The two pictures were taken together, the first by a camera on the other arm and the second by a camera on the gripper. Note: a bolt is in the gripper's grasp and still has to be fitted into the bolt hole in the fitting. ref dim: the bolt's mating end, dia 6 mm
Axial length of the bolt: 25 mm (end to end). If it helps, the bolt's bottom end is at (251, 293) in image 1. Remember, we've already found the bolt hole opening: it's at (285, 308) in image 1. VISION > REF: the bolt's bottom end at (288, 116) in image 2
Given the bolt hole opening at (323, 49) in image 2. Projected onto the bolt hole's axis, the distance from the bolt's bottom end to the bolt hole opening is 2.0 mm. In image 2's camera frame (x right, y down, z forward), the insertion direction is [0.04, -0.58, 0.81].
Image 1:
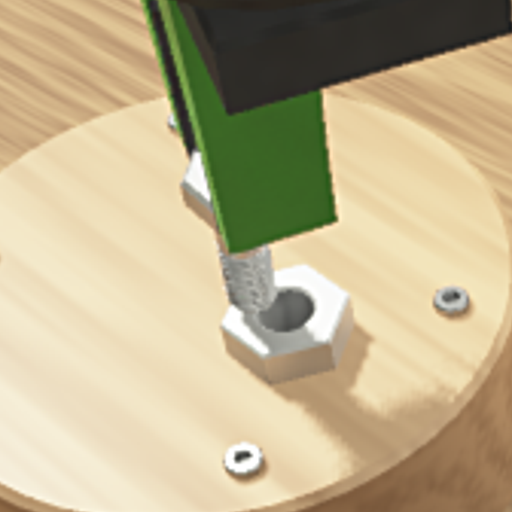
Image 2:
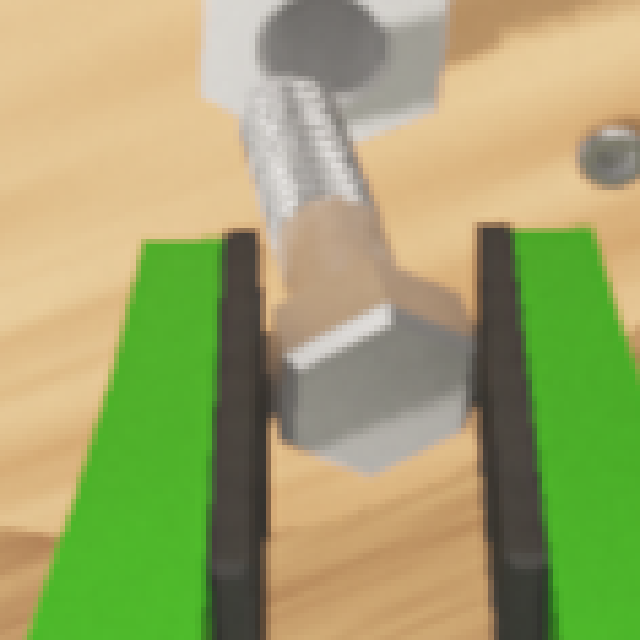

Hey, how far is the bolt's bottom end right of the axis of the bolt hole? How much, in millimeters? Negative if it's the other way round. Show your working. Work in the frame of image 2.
Leading end at (288, 116), bolt hole at (323, 49)
Gap along the axis ≈ 2.0 mm
Pushed straight in, it lands at (289, 96)
Its miss has a component of 31.3 px left
Scale that way ≈ 17.93 px/mm
Offset = 31.3 / 17.93 = 1.7 mm
Answer: -1.7
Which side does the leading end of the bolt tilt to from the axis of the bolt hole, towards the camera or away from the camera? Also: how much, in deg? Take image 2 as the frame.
away, 1°
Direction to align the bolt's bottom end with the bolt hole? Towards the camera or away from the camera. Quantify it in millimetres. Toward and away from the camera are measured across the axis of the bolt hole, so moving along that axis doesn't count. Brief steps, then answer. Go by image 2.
Image 2: leading end at (288, 116), bolt hole at (323, 49)
Image 1: leading end at (251, 293), bolt hole at (285, 308)
Let g be the gap along the axis, d the offset away from image 2's camera, and s the offset to the right in image 2
s ≈ -1.7 mm
In image 2 it looks 3.8 mm out along the axis: 0.55 g + 0.84 d + 0.01 s = 3.8
In image 1 it looks 2.5 mm out along the axis: 0.7 g - 0.04 d - 0.71 s = 2.5
Solving: g = 2.0 mm, d = 3.2 mm
Answer: towards, 3.2 mm
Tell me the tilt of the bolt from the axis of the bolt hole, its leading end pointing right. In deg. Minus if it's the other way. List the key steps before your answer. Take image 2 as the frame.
Leading end at (288, 116)
20 mm back along its center line: (362, 341)
If it were straight, that would be at (271, 349)
The difference has a component of 89.7 px right
At about 20.52 px/mm, that's 89.7 / 20.52 = 4.4 mm
Its back end leans asin(4.4 / 20) = 13° that way, so its leading end points left
Answer: -13
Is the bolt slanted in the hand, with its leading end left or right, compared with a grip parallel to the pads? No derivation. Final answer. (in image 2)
left
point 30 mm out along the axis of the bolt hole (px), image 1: (242, 114)
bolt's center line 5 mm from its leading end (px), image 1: (247, 270)
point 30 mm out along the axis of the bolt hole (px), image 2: (305, 411)
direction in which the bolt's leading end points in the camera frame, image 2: [-0.18, -0.56, 0.81]
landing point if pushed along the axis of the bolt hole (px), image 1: (254, 305)
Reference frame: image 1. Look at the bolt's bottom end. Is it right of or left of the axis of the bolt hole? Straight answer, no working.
left
